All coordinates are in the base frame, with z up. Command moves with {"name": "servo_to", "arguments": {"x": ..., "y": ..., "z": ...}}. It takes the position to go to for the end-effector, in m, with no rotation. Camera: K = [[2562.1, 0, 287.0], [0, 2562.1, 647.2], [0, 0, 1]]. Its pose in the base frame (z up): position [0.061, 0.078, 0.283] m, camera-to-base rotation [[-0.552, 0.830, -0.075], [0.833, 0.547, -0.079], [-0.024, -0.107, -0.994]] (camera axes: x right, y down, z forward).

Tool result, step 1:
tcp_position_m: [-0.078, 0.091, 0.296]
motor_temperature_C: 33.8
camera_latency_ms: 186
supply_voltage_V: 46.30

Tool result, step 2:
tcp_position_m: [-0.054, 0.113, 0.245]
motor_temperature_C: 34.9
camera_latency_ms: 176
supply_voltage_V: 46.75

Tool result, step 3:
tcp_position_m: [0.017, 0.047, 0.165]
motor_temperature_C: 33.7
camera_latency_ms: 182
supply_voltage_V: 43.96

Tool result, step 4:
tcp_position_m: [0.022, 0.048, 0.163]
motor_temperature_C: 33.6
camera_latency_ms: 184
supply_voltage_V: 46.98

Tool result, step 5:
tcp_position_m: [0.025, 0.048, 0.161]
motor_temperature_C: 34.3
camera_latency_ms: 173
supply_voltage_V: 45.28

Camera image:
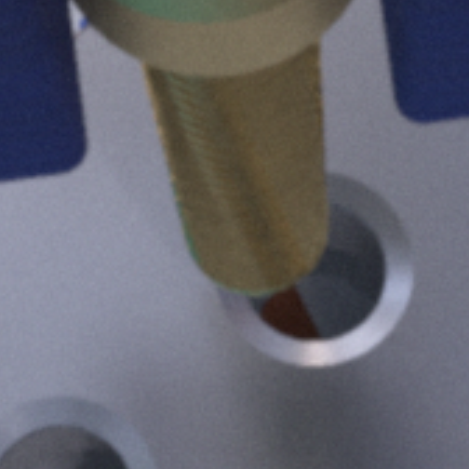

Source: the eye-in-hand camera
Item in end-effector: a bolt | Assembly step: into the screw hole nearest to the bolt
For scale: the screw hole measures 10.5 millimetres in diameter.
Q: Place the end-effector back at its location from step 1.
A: {"name": "servo_to", "arguments": {"x": -0.078, "y": 0.091, "z": 0.296}}
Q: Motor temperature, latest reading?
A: 34.3 C
